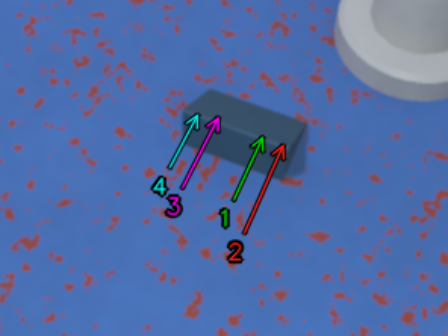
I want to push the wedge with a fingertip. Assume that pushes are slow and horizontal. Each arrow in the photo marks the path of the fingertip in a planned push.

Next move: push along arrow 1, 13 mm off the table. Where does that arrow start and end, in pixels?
From [233, 200] to [262, 138]

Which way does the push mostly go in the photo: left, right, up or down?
up

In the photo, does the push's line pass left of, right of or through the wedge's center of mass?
Right of it

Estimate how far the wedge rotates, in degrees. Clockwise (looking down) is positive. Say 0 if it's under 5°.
-26
